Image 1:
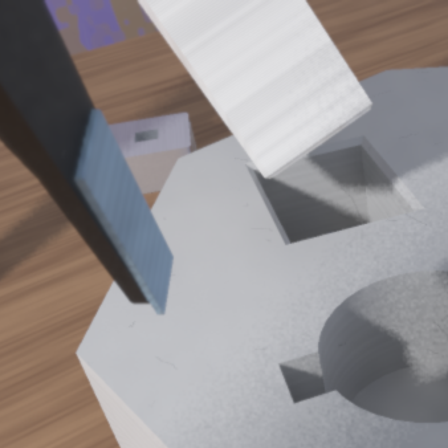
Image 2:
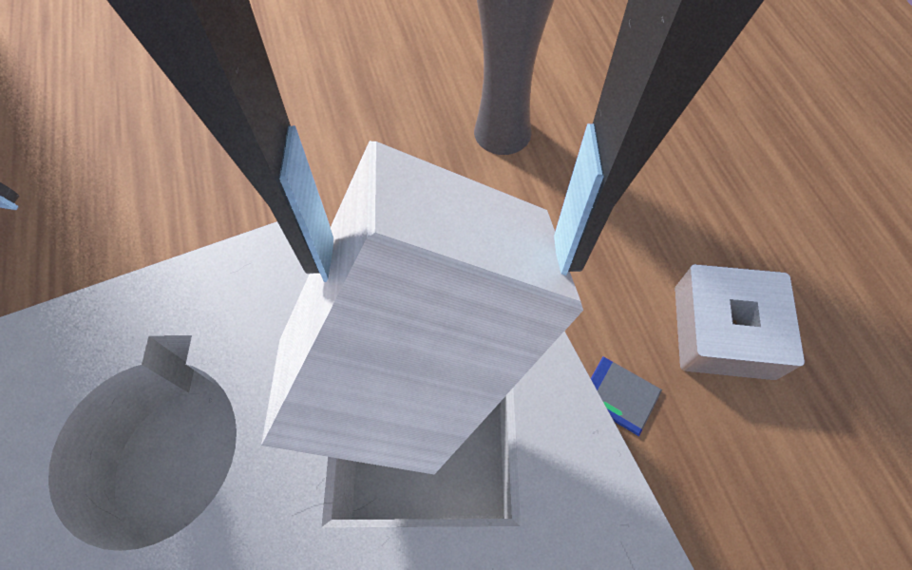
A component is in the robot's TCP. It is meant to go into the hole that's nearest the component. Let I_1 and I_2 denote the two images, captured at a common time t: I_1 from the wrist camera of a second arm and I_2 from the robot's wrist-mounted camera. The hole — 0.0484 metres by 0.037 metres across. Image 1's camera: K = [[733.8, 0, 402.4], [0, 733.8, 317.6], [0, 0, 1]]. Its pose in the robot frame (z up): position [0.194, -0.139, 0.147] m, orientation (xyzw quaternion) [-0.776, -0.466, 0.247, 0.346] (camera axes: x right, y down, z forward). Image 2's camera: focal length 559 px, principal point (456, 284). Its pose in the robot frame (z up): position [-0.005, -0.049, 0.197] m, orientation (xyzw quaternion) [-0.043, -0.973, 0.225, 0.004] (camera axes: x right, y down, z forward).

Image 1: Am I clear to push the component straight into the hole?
Not yet. Swing the component's top 27° to the right and 25° nearer to the camera, pivoting on its tip. Move the component 16.8 mm further from the camera. Then push it straight in.
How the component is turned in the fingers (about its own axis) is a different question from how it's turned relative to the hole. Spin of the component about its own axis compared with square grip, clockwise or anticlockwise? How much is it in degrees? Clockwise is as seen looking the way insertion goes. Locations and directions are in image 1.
5° anticlockwise
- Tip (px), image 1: (315, 147)
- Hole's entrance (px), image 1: (329, 184)
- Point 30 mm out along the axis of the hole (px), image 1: (315, 89)
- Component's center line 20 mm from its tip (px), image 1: (270, 81)
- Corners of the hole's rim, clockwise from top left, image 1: (252, 164), (360, 139), (415, 206), (290, 239)
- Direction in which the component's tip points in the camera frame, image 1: [0.55, 0.79, 0.26]
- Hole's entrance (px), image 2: (422, 447)
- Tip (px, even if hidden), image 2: (353, 408)
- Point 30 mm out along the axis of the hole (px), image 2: (413, 423)
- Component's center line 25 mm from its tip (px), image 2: (393, 346)
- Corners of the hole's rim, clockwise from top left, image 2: (341, 383), (506, 381), (512, 518), (329, 519)
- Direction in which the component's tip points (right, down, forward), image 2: [-0.46, 0.68, 0.57]
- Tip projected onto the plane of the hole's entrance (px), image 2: (366, 425)
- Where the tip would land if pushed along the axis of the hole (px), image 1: (325, 214)
